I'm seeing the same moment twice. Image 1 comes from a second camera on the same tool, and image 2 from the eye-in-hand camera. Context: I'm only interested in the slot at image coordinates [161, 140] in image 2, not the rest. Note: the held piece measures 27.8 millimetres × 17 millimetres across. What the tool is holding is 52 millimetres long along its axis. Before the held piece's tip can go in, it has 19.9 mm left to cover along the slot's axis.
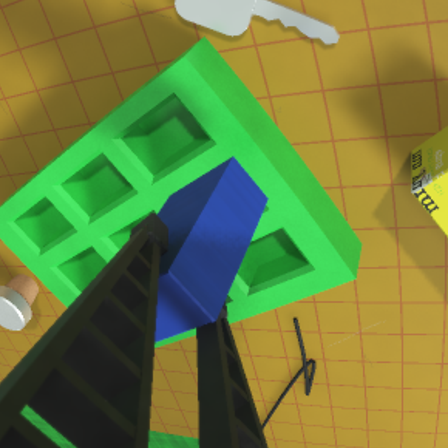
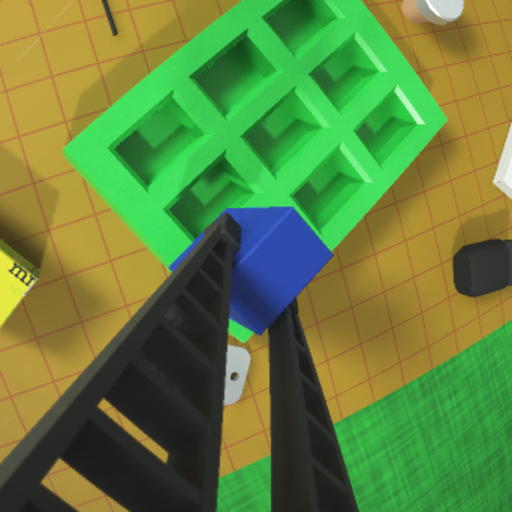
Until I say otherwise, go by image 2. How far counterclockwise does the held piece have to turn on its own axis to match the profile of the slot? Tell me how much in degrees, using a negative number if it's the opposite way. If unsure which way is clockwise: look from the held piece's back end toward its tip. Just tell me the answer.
-1
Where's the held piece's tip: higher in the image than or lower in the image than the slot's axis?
Lower
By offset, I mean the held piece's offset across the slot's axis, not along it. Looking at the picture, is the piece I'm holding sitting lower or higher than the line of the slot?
lower
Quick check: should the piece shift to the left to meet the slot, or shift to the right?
It should shift to the left.
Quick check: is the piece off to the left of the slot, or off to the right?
It's off to the right.
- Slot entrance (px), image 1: (263, 263)
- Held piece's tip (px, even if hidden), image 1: (218, 196)
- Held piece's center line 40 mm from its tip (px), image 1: (170, 280)
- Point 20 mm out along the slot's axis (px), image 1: (249, 299)
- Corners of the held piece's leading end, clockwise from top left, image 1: (172, 195), (233, 157), (266, 197), (203, 230)
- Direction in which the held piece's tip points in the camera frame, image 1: [0.42, -0.59, 0.69]
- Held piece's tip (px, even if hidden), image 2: (214, 255)
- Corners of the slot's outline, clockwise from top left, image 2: (114, 148), (173, 96), (206, 133), (149, 186)
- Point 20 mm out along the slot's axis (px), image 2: (173, 132)
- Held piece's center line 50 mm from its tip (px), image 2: (273, 270)
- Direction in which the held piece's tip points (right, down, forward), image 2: [-0.27, -0.03, 0.96]
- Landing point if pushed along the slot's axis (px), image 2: (198, 251)
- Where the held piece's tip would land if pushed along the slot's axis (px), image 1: (235, 164)
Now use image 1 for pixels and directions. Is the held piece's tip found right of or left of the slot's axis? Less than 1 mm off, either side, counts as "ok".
Left
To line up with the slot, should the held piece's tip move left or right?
Right
